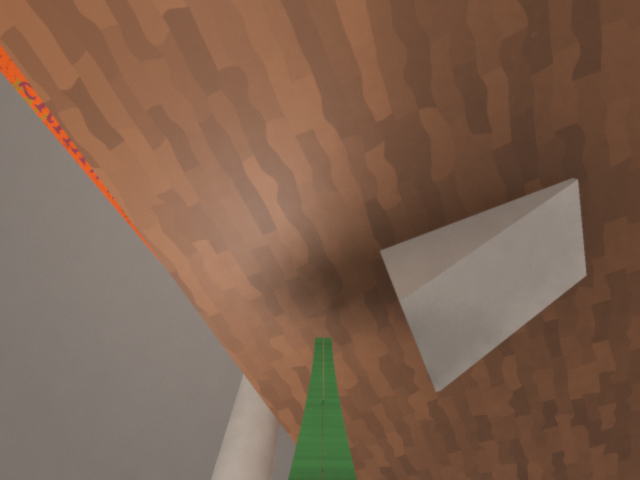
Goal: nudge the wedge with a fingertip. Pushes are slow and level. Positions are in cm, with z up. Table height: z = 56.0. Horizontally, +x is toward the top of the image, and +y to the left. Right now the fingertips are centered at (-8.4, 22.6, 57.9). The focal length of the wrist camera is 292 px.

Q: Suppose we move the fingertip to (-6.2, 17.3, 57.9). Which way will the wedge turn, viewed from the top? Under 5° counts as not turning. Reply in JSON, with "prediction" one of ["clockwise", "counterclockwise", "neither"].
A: {"prediction": "neither"}

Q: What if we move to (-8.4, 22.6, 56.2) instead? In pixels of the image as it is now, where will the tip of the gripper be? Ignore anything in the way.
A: (323, 318)

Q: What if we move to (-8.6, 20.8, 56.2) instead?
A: (355, 320)

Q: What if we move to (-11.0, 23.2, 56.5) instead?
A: (313, 357)

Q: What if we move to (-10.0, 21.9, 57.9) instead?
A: (337, 363)

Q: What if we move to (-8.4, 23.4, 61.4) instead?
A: (302, 402)

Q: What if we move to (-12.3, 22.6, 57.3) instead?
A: (323, 384)
